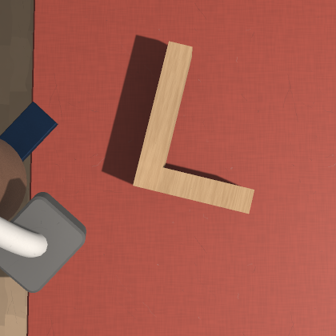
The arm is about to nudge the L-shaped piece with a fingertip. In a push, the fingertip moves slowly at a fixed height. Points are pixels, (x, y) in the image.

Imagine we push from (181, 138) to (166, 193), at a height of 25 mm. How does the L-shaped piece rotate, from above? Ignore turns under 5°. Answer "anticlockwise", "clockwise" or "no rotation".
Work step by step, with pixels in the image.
In the image, it goes mostly down.
The center of mass is at (179, 146).
The push's line passes through the center of mass.
Pushing down, through the center of mass, slides it with almost no turn.
Answer: no rotation
